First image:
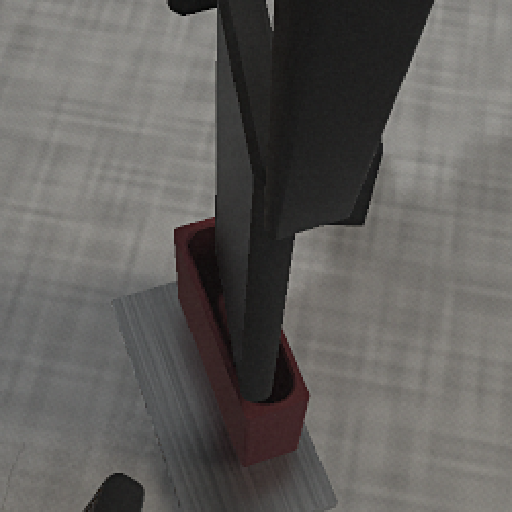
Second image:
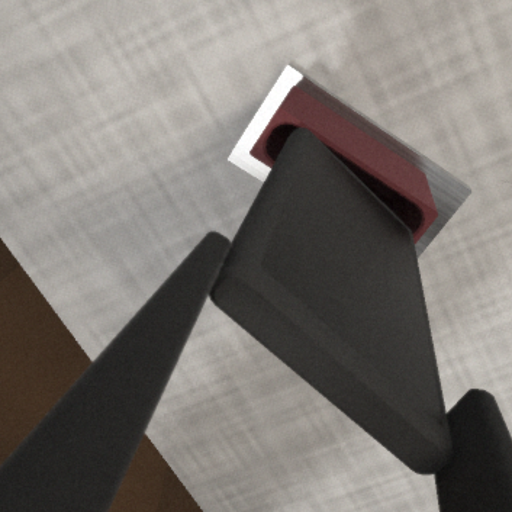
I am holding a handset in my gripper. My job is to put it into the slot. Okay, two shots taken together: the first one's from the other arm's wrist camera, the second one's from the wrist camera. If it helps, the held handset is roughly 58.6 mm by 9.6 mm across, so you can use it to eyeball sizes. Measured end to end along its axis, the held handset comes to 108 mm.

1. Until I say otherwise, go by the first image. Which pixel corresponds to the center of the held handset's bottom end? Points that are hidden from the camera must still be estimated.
(242, 316)

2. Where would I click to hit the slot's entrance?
(239, 310)

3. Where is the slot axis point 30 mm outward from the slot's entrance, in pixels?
(241, 260)

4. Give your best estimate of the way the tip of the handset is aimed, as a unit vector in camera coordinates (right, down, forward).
[-0.02, 0.45, 0.89]

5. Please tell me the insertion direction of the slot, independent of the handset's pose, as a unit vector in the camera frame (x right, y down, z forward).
[-0.02, 0.43, 0.90]

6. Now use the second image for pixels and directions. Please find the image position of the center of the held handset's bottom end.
(351, 188)

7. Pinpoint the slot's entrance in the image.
(345, 184)

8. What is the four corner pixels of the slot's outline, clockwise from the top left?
(281, 117), (429, 215), (404, 245), (258, 152)

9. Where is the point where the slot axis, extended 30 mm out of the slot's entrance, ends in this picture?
(342, 216)

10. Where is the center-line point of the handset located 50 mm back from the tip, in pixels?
(347, 247)

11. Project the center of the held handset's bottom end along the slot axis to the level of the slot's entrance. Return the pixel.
(351, 188)

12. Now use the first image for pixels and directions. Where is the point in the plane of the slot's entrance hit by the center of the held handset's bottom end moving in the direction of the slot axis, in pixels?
(242, 317)

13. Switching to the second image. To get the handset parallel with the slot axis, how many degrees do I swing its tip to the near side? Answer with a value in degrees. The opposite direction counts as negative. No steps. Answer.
1

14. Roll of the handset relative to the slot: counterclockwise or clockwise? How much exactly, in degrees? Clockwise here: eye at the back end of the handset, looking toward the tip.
clockwise, 11 deg

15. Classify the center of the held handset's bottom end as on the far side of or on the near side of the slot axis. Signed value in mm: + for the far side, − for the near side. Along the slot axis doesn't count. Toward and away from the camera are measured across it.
1.3

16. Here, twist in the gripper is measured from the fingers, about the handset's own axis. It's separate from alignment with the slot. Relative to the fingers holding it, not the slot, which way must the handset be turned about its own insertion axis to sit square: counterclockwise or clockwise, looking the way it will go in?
Counterclockwise

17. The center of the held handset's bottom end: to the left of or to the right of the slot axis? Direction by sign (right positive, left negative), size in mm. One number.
2.4

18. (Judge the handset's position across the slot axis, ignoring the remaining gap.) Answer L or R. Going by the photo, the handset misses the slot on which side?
R

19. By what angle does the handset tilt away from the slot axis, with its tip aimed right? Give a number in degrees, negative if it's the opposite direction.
1

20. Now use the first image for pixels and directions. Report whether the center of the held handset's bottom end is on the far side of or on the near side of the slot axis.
near side

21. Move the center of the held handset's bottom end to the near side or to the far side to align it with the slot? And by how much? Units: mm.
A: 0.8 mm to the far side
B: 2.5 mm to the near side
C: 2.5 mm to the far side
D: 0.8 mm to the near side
C
